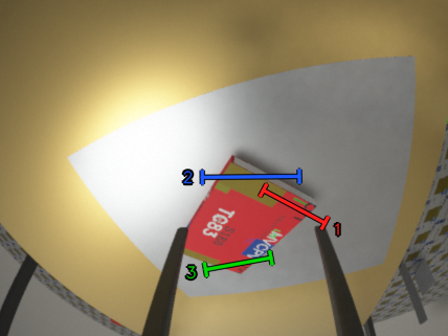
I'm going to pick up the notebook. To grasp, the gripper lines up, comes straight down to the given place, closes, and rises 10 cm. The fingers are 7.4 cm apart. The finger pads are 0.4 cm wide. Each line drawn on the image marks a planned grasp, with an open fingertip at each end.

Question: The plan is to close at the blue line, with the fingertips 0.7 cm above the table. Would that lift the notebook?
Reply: No
